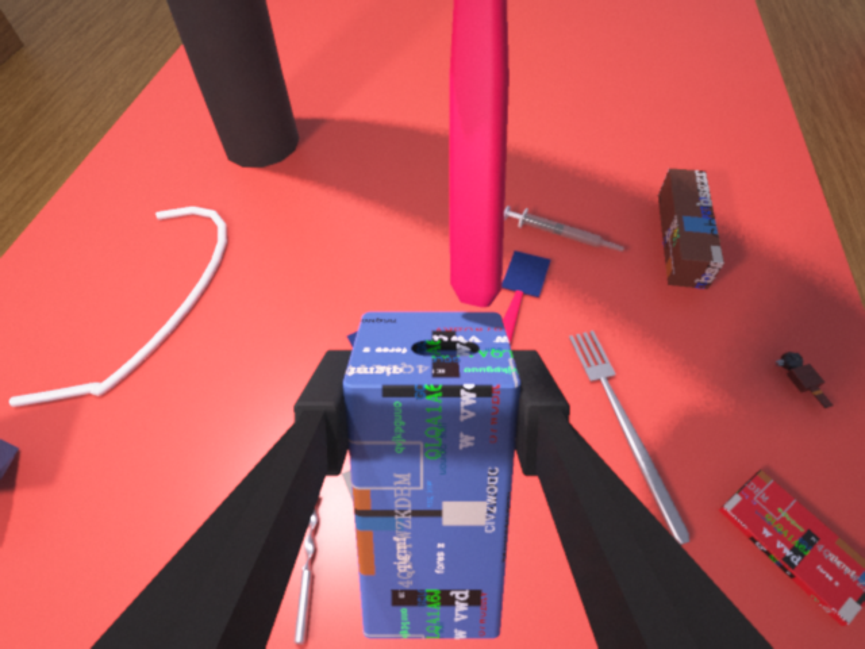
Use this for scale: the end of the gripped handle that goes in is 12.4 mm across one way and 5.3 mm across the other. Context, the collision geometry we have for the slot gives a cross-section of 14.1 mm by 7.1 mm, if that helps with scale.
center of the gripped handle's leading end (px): (475, 303)
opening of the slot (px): (445, 347)
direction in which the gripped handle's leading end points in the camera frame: [0.02, 0.92, 0.39]
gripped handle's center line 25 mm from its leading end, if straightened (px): (479, 189)
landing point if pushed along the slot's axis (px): (474, 322)

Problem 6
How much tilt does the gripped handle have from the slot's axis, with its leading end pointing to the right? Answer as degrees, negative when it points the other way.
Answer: 1

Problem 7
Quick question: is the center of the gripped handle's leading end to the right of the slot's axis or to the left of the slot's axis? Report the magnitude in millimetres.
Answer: 6.1 mm right

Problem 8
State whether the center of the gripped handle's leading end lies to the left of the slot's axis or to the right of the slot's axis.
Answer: right

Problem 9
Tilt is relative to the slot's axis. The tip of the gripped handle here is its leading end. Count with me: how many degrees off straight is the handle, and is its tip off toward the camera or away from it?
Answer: 2 degrees, toward the camera.

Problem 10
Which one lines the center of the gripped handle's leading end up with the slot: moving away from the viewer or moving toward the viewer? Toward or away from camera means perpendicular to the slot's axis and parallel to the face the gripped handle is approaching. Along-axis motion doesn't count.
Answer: toward

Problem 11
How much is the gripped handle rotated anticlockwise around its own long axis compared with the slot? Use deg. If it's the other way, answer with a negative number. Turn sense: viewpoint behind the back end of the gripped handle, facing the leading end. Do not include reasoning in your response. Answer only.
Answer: -36

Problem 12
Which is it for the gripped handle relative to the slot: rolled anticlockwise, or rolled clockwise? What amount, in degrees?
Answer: 36 deg clockwise
